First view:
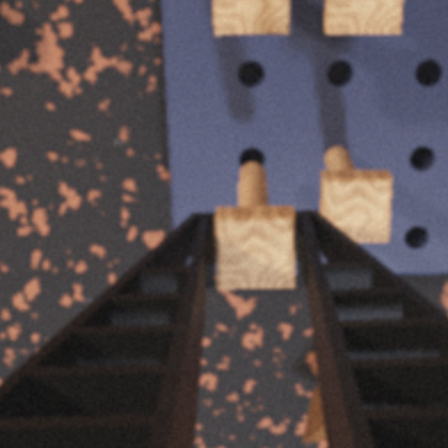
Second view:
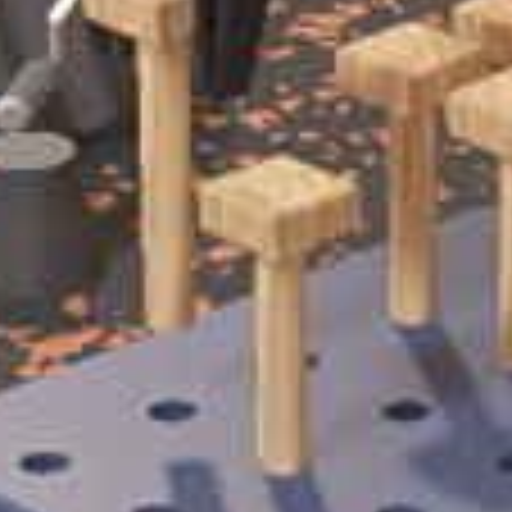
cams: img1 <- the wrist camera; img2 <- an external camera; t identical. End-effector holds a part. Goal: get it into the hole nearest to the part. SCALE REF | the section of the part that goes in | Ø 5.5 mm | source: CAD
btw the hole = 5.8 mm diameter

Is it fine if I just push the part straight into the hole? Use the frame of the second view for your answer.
Yes. It's lined up and straight, so push it straight in.
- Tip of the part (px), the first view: x=252, y=175
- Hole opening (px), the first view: x=252, y=160
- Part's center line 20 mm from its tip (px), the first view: x=254, y=207
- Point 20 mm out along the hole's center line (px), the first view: x=252, y=188
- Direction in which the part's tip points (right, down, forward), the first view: [-0.03, -0.37, 0.93]
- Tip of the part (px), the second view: x=170, y=322
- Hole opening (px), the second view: x=172, y=411
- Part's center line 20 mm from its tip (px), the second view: x=166, y=159
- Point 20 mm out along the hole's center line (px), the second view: x=168, y=250
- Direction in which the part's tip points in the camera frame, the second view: [-0.03, 0.91, 0.41]
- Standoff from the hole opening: 11 mm
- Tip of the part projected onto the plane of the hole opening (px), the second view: x=172, y=411
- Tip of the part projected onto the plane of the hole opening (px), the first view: x=252, y=160
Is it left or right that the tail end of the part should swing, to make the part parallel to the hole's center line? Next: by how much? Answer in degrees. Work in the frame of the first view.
0°
